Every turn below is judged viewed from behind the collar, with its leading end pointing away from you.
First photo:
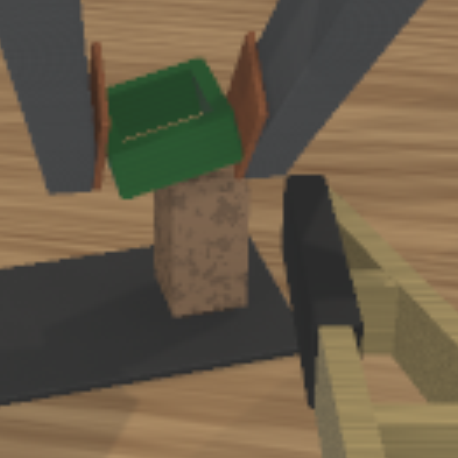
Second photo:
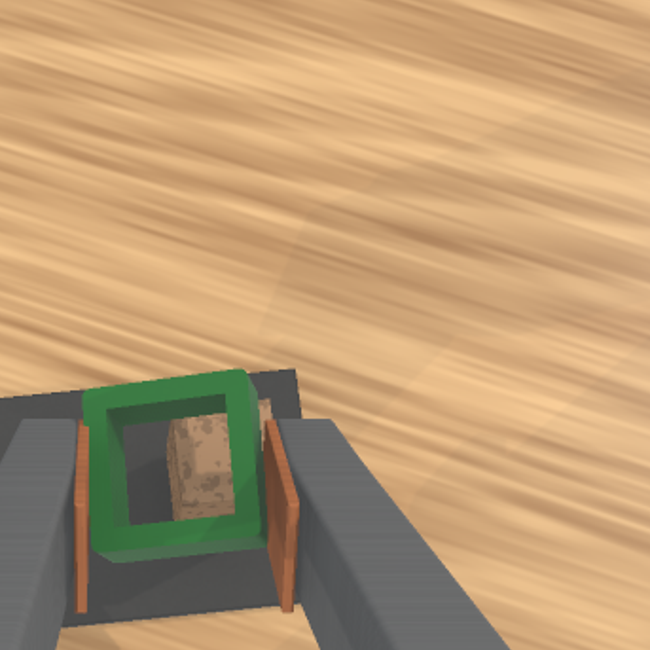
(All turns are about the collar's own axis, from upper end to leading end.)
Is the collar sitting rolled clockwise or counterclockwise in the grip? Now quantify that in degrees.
counterclockwise, 3.9°
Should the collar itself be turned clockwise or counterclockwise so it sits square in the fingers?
clockwise
